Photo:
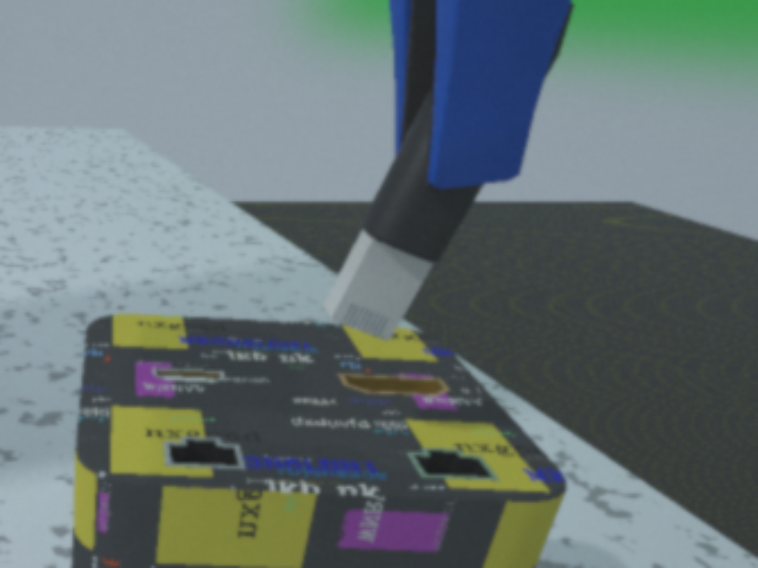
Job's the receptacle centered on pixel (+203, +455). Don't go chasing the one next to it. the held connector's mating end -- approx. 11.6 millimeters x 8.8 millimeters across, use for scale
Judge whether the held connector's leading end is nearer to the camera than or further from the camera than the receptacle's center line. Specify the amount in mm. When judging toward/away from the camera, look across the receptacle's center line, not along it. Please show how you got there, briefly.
Bottom at (354, 324), receptacle at (203, 455)
Gap along the axis ≈ 22.0 mm
Pushed straight in, it lands at (331, 433)
Its miss has a component of 40.9 px further from the camera
Scale that way ≈ 2.43 px/mm
Offset = 40.9 / 2.43 = 16.8 mm
=> 16.8 mm further
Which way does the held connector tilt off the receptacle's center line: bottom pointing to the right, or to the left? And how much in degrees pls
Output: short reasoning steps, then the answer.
Bottom at (354, 324)
20 mm back along its center line: (413, 216)
If it were straight, that would be at (379, 209)
The difference has a component of 36.3 px to the right
At about 6.2 px/mm, that's 36.3 / 6.2 = 5.9 mm
Its back end leans asin(5.9 / 20) = 17° that way, so its bottom points to the left
=> 17 degrees left
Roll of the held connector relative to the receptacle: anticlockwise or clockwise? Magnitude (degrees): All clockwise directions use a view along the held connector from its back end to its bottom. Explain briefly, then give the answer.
Across its bottom, its midline runs from (326, 313) to (383, 335)
Matched to the receptacle, that would run from (326, 313) to (383, 335)
So it's rolled about 0°
=> 0 degrees
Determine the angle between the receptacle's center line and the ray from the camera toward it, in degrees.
62
